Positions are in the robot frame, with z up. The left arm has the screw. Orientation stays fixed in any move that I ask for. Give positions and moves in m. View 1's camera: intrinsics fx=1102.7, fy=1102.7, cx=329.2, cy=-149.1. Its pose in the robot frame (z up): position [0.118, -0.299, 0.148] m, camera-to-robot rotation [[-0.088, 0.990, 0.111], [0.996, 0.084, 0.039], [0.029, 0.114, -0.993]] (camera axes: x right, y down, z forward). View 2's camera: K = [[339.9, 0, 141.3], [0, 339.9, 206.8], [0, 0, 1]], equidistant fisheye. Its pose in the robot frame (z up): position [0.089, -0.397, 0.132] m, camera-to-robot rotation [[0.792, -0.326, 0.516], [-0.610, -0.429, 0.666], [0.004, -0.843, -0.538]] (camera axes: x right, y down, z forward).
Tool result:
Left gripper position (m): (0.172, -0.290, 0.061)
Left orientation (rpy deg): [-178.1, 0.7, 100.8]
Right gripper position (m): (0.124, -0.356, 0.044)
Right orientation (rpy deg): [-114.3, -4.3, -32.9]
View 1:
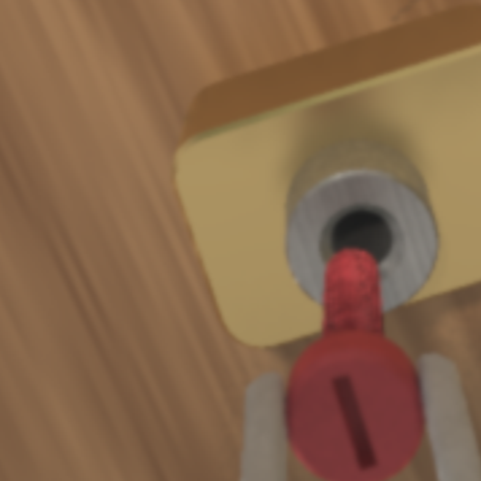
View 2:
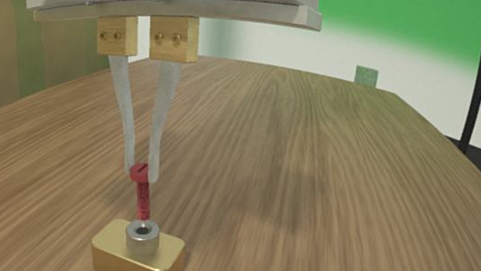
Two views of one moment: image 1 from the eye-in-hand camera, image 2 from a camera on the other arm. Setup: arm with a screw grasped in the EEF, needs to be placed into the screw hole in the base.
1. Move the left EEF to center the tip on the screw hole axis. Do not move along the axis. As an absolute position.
(0.173, -0.288, 0.061)
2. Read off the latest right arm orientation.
[-114.3, -4.3, -32.9]
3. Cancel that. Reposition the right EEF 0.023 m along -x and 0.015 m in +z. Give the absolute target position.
(0.101, -0.356, 0.059)
